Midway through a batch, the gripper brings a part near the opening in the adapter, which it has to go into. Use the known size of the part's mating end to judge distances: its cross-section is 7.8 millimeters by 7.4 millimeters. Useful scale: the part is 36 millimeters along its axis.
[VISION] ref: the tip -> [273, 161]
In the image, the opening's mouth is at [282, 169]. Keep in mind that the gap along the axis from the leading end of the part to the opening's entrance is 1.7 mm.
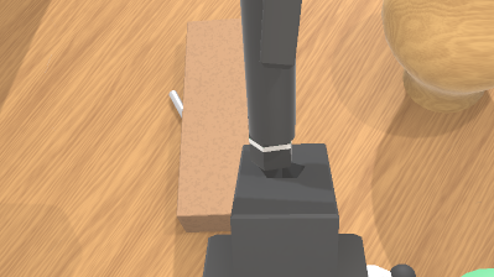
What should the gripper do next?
Tilt the part's rear end 3.7 degrees away from the camera, pivoting on its tip. Turn it 14.7 degrees clockwise, as seen from its rear end. Shift the part 1.6 mm right. Then slide it straight in.
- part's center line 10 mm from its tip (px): [271, 108]
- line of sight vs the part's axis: 63.4 degrees
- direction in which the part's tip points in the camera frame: [0.04, 0.83, 0.56]
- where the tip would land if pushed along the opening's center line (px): [273, 169]
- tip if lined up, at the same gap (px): [282, 160]
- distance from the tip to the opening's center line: 1.6 mm
